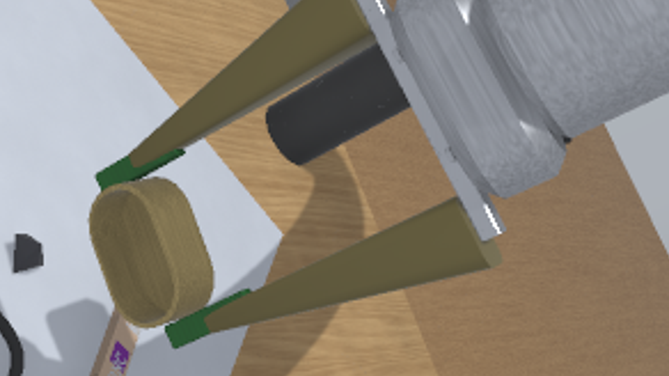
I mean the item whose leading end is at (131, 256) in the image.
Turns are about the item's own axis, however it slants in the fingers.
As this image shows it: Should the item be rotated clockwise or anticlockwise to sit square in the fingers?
Anticlockwise

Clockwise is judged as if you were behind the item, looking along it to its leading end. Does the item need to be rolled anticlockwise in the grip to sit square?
No
